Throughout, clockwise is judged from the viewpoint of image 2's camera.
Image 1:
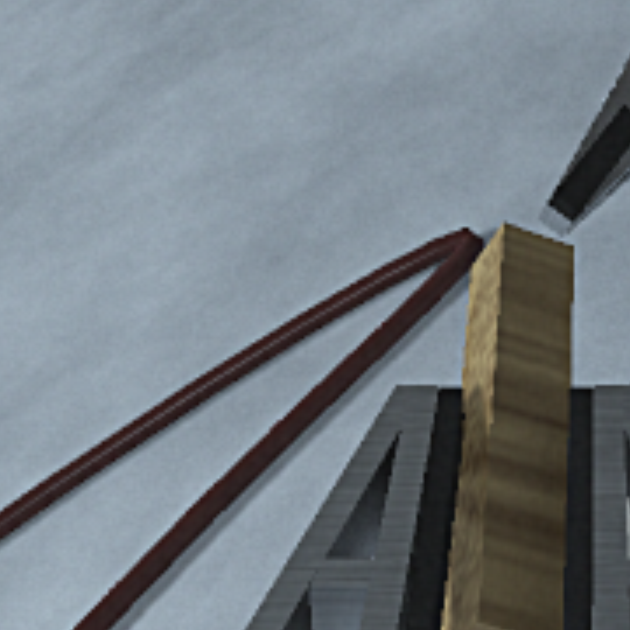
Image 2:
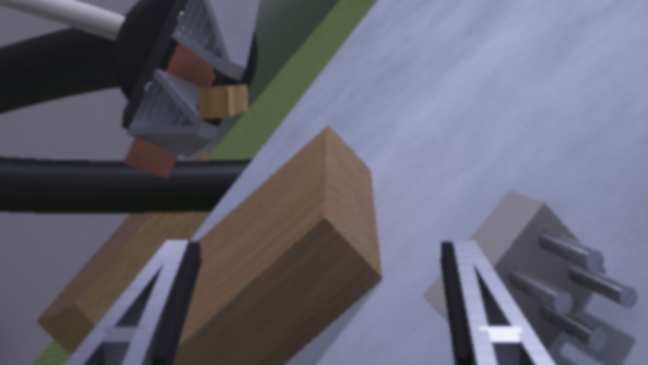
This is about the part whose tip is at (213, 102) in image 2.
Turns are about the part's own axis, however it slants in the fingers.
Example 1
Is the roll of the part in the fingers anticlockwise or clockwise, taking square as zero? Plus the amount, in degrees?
27.2 deg anticlockwise
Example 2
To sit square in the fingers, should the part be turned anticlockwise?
No
